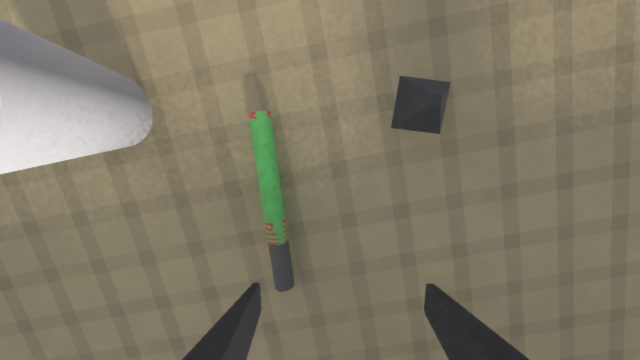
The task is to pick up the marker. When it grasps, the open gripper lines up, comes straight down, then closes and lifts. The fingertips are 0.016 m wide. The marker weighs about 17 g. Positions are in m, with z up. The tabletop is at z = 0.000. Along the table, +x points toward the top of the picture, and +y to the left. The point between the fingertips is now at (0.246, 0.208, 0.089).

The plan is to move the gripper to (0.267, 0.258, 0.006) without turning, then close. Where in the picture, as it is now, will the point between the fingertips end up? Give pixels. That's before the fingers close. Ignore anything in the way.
(270, 204)

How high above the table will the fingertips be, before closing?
0.006 m

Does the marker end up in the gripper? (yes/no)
yes

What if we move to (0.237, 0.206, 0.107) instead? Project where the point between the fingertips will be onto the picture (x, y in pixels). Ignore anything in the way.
(350, 348)

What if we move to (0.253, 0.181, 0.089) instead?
(402, 283)

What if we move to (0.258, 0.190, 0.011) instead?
(357, 217)

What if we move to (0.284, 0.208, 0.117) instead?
(352, 248)

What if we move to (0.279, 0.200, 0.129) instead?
(387, 285)

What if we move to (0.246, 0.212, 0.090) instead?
(333, 298)

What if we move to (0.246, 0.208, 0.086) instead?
(342, 292)

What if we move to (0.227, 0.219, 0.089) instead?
(317, 333)
